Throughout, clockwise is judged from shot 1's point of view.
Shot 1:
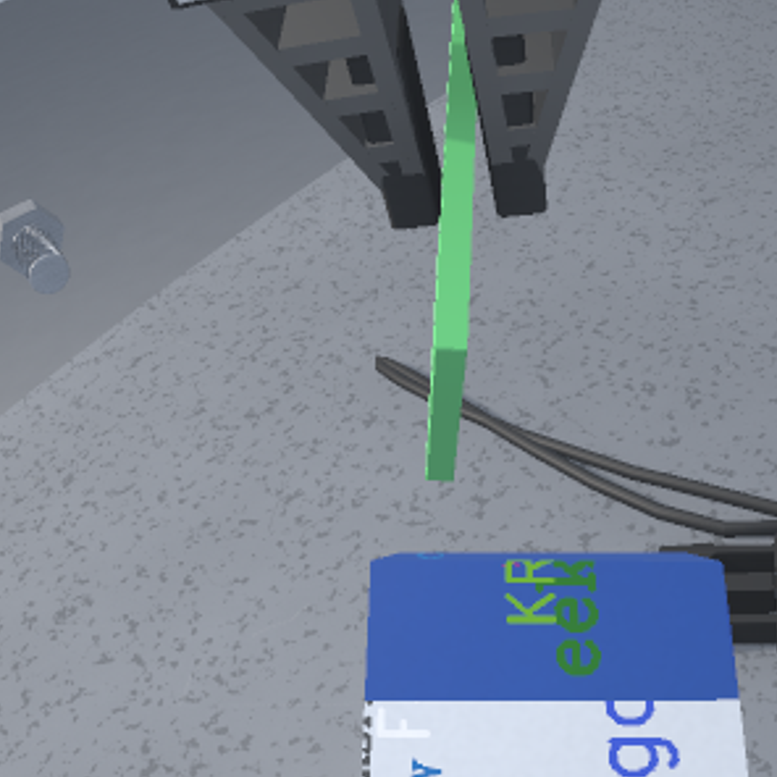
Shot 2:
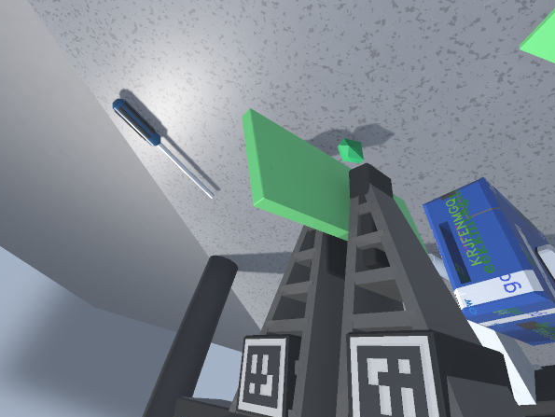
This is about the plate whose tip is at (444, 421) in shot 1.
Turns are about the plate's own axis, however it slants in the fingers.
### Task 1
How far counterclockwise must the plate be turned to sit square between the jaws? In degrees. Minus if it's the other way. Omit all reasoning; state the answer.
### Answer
12
